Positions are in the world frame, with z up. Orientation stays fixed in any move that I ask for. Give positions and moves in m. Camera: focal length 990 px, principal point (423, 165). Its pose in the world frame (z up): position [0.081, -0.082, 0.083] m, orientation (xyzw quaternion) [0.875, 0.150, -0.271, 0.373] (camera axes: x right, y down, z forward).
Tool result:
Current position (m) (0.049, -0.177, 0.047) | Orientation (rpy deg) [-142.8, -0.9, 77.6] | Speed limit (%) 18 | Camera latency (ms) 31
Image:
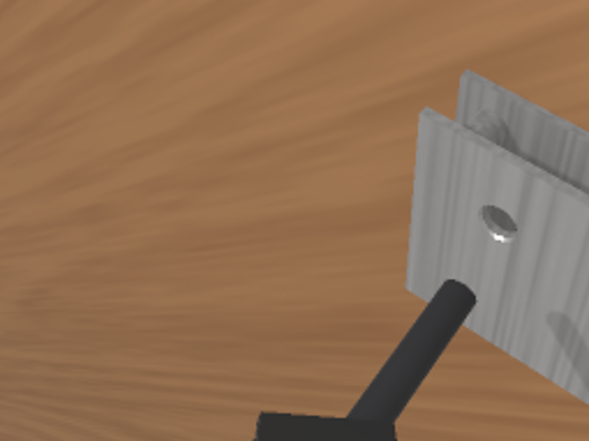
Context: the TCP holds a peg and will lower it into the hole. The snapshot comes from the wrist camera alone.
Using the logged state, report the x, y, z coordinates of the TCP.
(0.049, -0.177, 0.047)
